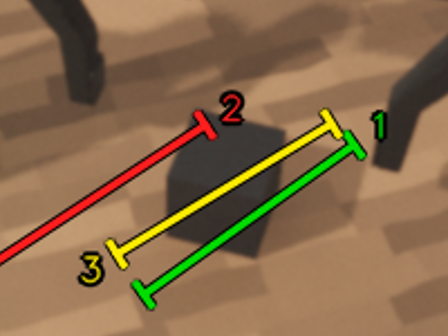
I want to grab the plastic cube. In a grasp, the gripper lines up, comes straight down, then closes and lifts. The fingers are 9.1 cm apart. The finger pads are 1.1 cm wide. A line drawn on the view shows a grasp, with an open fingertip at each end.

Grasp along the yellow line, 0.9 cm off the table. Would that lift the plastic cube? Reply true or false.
true
